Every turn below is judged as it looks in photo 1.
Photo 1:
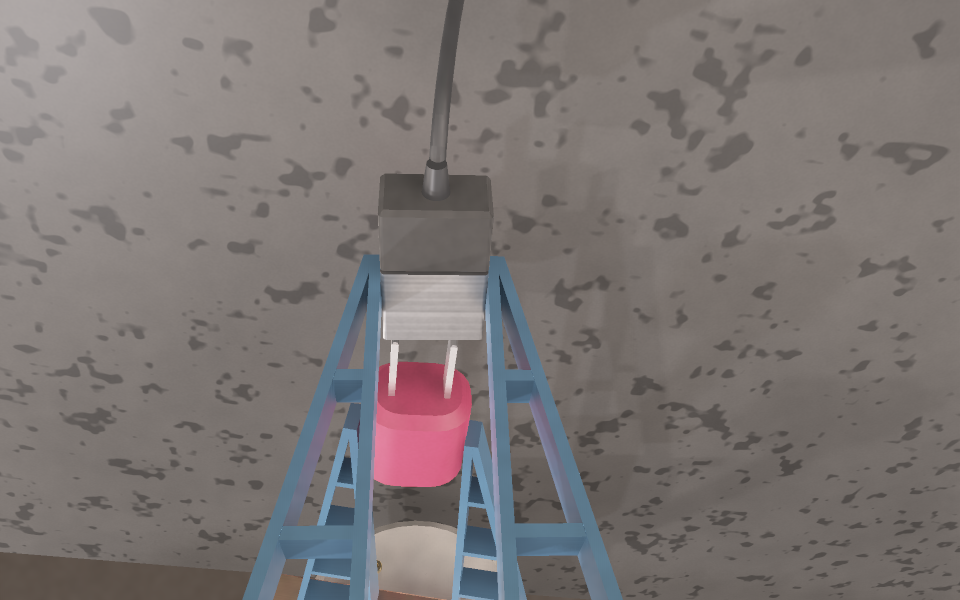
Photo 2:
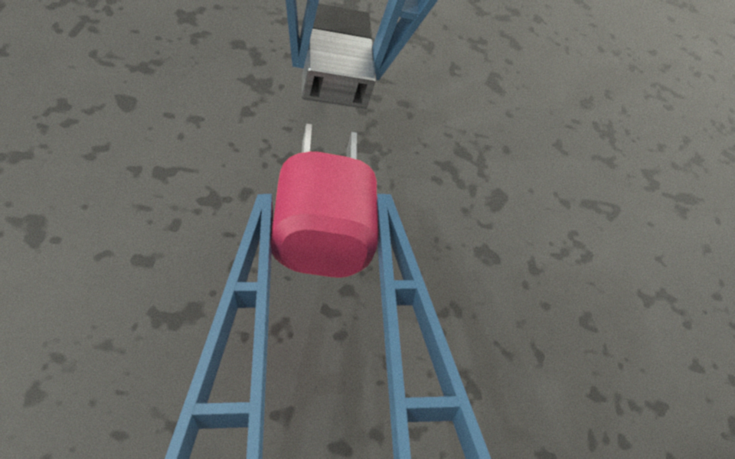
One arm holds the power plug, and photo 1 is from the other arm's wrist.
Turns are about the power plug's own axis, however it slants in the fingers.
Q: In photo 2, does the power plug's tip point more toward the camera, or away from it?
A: away
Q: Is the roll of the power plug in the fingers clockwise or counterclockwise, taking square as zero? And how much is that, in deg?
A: 10° counterclockwise
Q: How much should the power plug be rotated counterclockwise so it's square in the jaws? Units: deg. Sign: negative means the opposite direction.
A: -10
